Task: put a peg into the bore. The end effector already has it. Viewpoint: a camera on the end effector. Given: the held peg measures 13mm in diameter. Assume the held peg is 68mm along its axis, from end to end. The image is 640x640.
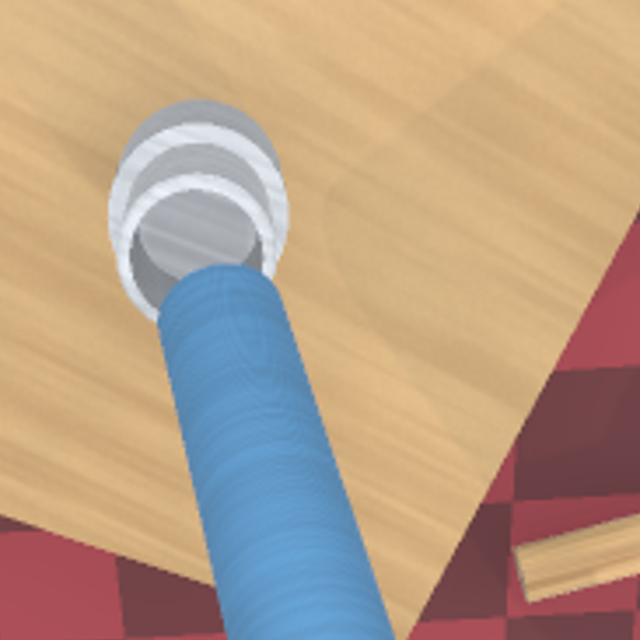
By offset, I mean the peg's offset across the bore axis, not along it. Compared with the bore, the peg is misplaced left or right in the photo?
Right
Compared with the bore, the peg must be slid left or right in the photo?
Left
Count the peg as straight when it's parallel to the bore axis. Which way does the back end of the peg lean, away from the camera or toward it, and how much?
Away from the camera, 18 degrees.
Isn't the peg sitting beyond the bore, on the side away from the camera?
Yes
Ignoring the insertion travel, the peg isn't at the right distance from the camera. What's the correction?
Bring it closer to the camera.
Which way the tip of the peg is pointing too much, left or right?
It points too much to the left.
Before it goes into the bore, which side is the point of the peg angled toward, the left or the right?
It's angled toward the left.
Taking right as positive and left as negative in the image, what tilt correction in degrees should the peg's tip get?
10°
